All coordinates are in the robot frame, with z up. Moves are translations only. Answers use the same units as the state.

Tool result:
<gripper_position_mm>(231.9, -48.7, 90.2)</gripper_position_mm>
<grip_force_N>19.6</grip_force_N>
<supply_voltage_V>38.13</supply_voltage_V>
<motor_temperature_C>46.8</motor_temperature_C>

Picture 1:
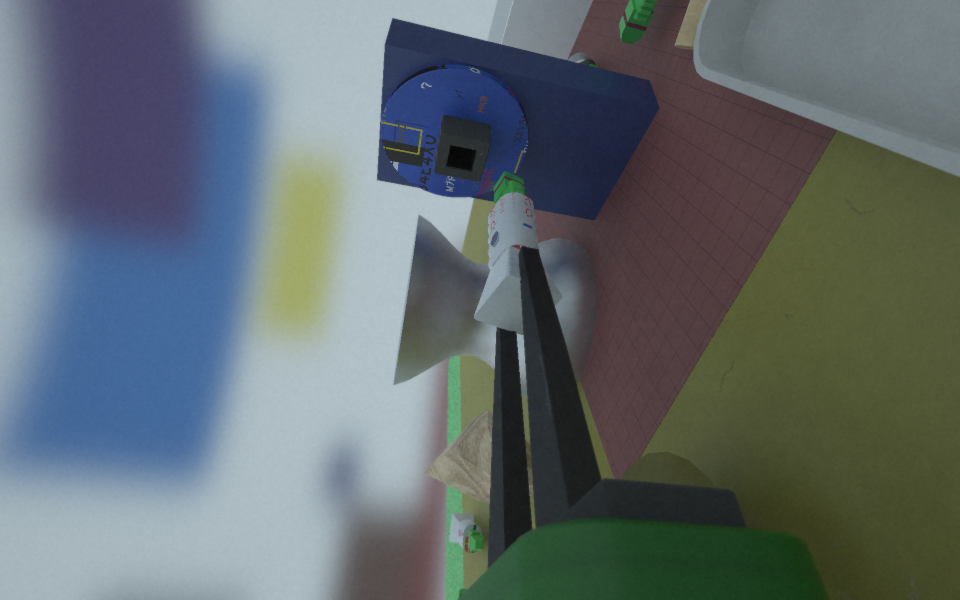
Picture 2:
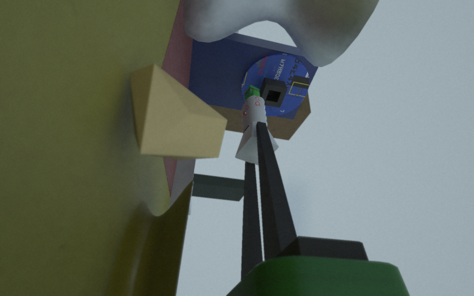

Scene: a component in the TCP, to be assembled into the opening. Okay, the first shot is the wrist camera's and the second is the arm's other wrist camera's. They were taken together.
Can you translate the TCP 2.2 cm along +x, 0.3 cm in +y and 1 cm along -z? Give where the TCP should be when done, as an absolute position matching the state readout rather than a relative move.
(253.9, -45.7, 80.2)
